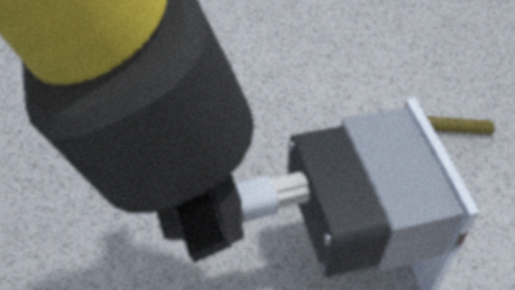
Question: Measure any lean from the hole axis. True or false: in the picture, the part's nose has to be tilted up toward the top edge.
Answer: False
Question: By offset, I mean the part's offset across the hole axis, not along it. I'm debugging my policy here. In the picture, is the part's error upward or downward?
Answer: Upward
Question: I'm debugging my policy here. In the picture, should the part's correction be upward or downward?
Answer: Downward
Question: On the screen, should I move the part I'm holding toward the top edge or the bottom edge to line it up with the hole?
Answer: bottom
